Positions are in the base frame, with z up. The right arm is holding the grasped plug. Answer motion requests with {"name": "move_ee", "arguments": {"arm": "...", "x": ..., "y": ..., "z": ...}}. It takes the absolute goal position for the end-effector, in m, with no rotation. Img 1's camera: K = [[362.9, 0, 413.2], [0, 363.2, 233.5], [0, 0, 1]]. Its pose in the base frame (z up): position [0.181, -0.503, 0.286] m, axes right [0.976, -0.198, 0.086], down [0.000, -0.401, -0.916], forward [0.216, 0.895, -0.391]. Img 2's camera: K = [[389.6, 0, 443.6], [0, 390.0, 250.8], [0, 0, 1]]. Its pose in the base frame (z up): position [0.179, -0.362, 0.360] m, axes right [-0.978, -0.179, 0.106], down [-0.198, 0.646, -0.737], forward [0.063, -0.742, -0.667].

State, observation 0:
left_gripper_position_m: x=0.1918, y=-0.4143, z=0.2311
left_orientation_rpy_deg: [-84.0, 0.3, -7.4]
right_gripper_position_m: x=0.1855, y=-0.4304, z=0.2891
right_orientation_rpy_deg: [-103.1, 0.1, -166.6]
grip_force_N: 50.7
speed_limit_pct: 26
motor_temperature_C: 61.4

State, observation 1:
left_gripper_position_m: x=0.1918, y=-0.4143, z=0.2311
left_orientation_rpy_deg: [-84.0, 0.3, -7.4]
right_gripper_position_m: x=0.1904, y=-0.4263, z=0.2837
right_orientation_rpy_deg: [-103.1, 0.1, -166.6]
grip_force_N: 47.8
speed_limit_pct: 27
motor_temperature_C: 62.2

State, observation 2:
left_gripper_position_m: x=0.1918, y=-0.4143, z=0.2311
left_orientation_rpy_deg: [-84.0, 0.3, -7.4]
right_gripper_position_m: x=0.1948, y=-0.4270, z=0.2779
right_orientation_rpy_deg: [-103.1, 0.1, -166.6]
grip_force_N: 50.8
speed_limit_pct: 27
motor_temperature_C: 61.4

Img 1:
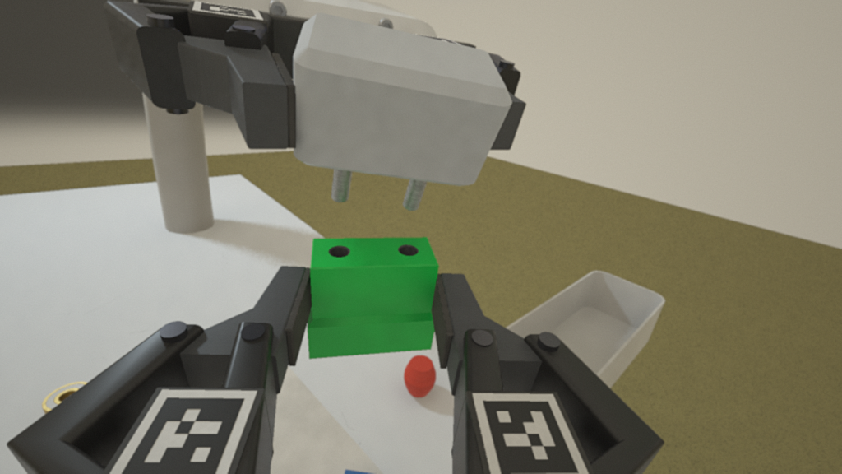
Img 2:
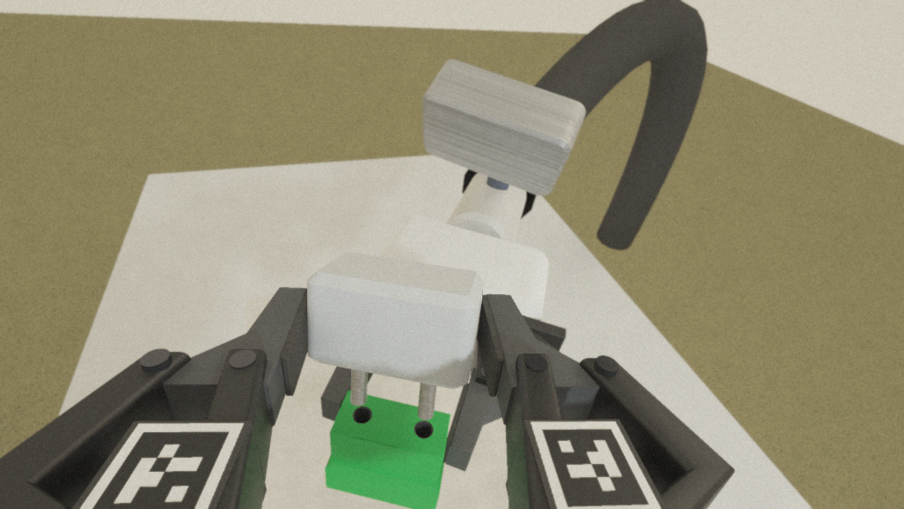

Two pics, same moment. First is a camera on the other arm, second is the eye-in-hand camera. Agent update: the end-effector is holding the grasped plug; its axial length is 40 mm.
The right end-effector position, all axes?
x=0.1948, y=-0.4270, z=0.2779
